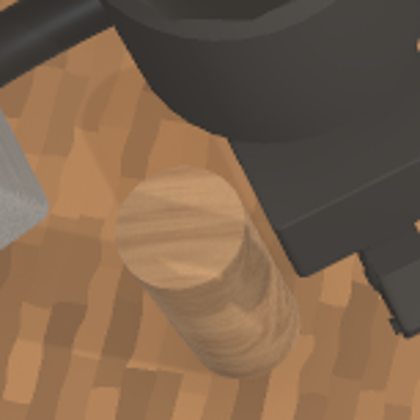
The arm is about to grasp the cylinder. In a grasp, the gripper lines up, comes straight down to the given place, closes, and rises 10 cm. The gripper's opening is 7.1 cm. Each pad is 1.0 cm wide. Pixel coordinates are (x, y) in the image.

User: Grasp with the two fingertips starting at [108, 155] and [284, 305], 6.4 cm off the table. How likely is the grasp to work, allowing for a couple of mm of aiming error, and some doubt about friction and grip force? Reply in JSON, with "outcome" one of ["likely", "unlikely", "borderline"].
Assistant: {"outcome": "likely"}
